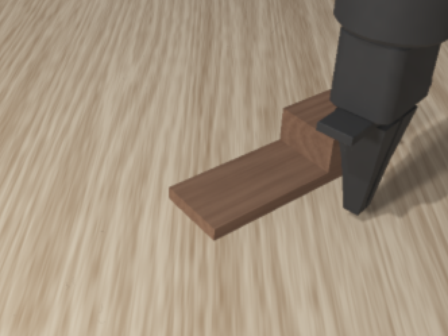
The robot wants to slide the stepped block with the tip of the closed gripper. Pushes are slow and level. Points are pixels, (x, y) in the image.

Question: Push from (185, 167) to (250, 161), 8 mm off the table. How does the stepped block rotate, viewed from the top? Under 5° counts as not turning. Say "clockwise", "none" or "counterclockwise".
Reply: counterclockwise
